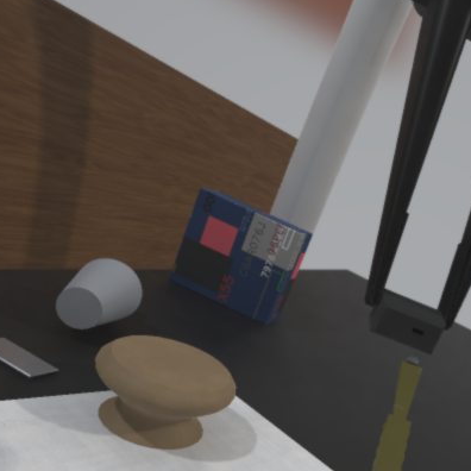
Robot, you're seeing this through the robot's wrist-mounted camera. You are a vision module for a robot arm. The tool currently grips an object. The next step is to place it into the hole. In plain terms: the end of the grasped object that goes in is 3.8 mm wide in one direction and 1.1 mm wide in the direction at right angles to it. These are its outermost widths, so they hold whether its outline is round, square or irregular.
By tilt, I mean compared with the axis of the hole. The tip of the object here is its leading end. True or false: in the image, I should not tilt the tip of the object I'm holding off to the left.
False
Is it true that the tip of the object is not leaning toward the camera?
No
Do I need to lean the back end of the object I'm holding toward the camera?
Yes.
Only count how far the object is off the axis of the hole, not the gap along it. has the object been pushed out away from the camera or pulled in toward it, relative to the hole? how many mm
pushed out away from the camera, 6.0 mm
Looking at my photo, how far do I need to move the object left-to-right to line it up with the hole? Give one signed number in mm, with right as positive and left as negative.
+3.6 mm
